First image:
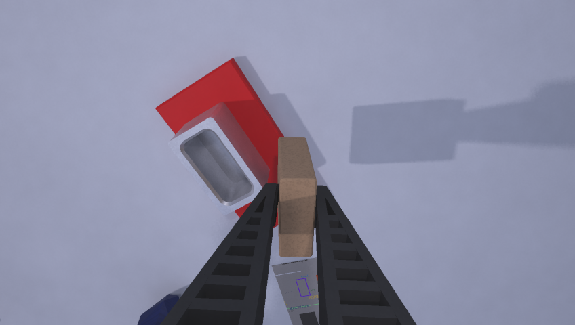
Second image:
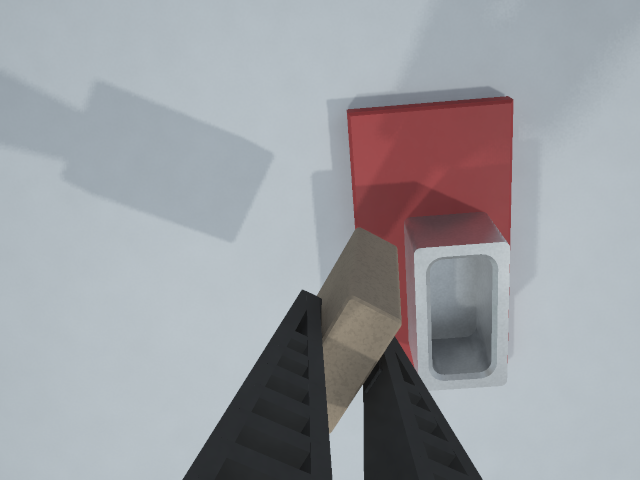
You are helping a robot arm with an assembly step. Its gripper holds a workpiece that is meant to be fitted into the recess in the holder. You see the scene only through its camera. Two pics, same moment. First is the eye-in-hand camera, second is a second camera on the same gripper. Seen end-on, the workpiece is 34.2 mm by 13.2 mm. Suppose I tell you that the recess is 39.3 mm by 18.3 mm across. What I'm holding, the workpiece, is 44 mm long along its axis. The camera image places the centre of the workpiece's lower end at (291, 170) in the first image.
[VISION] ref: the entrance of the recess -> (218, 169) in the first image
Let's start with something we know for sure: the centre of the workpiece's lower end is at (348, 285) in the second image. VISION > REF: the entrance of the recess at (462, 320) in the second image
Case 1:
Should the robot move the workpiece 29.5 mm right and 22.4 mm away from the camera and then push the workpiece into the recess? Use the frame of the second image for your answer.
Not yet. Swing the workpiece's tail end 4.2° right, pivoting on its leading end. Turn it 32.3° counterclockwise, as seen from its tail end. Then make that move, and slide it straight in.
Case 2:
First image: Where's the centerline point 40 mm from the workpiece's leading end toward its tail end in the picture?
(296, 214)
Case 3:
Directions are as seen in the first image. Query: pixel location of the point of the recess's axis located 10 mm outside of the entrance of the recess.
(213, 178)
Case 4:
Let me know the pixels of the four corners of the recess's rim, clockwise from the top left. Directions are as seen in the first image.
(179, 146), (209, 128), (254, 190), (225, 205)
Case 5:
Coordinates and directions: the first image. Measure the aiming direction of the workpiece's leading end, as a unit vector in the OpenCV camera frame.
[-0.04, -0.40, 0.91]
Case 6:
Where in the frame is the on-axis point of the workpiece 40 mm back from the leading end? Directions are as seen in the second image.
(340, 358)
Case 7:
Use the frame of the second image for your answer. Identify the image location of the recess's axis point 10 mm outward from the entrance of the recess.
(469, 336)
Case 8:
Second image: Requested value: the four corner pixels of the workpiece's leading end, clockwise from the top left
(358, 227), (396, 247), (340, 338), (304, 320)
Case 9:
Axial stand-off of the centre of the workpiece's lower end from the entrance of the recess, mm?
5.4 mm
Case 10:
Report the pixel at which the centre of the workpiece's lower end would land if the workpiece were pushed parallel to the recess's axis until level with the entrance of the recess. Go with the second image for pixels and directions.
(348, 277)
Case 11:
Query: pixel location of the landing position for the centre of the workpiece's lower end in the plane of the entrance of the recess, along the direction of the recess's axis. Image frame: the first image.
(291, 165)
